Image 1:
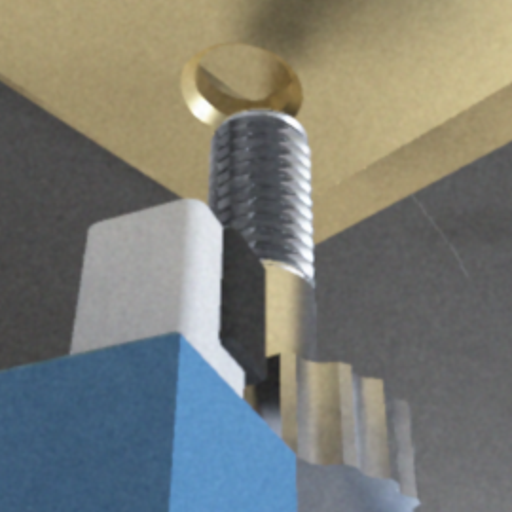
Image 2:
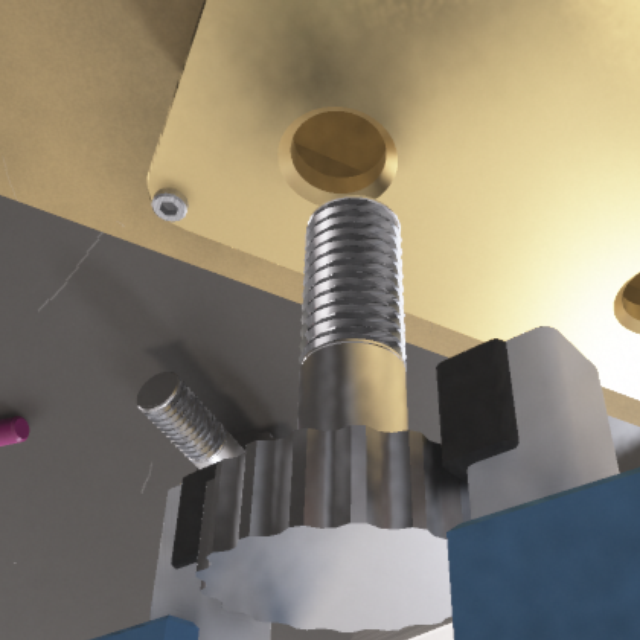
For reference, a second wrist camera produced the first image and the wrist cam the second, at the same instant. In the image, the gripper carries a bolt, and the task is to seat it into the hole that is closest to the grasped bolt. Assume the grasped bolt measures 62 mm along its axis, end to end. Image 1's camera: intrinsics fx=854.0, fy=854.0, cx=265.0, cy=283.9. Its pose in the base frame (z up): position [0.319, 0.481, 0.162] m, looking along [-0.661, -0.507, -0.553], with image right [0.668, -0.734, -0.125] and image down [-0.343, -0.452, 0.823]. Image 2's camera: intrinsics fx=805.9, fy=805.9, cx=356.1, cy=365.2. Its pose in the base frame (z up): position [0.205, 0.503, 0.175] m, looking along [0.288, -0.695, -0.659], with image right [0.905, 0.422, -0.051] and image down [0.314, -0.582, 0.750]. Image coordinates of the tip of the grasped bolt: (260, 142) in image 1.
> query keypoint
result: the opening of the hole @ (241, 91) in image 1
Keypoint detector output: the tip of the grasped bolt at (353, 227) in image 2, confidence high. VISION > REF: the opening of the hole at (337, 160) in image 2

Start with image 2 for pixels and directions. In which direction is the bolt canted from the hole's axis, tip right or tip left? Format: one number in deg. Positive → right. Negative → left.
-3

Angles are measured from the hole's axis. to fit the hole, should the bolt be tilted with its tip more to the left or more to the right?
right

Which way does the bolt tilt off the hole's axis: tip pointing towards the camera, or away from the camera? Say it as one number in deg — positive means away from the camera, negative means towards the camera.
-6

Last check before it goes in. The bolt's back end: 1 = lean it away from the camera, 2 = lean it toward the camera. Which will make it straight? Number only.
2

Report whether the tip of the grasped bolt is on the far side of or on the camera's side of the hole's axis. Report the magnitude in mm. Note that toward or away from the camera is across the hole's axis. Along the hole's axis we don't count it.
Far side, 3.7 mm

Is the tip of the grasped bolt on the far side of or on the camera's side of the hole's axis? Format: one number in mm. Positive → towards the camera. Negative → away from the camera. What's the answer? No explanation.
-3.7
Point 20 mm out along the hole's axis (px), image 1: (223, 180)
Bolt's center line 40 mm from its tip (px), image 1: (259, 361)
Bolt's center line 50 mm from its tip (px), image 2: (352, 500)
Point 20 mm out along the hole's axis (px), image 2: (329, 234)
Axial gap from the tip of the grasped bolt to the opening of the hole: 13.1 mm
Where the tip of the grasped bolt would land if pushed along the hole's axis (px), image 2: (357, 180)
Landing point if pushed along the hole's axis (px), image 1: (270, 85)

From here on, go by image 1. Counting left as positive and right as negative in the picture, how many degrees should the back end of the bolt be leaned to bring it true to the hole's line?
7°

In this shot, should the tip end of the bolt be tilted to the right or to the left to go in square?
It should be tilted to the right.

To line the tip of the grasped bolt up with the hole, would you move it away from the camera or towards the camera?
Away

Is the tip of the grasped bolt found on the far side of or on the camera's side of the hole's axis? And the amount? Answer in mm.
Camera's side, 2.7 mm
